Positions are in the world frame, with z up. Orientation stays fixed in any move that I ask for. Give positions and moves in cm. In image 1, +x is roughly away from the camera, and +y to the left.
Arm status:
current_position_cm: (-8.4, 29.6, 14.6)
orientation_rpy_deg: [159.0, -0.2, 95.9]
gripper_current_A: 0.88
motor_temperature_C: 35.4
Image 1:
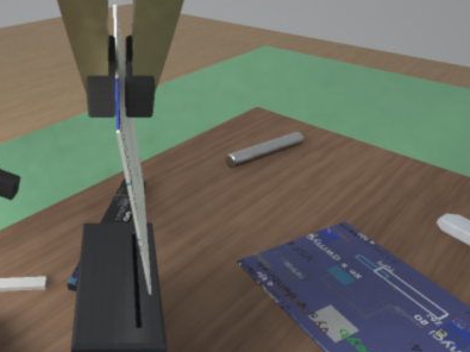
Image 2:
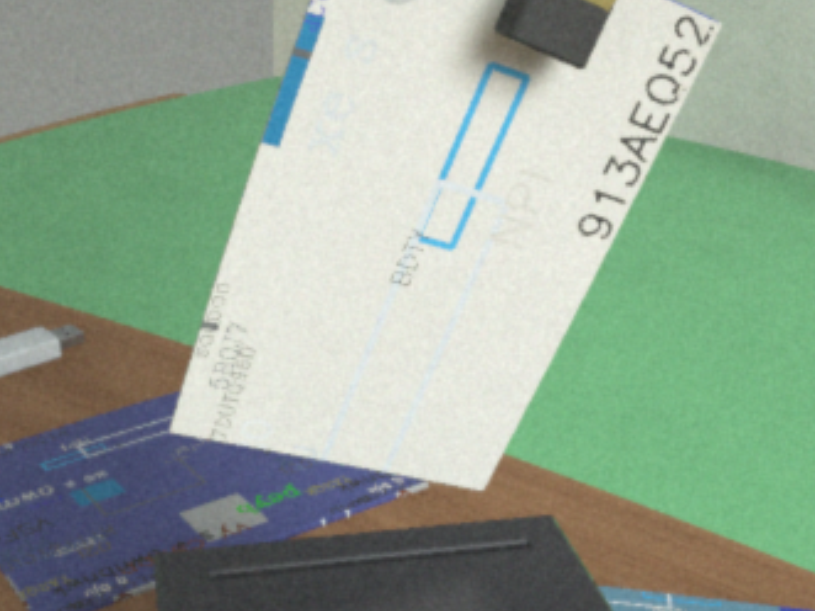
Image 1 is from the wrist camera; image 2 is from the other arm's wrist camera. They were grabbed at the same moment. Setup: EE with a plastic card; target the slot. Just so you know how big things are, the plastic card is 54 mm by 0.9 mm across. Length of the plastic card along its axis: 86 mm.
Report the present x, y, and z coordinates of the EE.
(-8.4, 29.6, 14.6)
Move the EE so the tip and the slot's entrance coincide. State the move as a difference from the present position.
(-0.7, 0.3, -1.7)
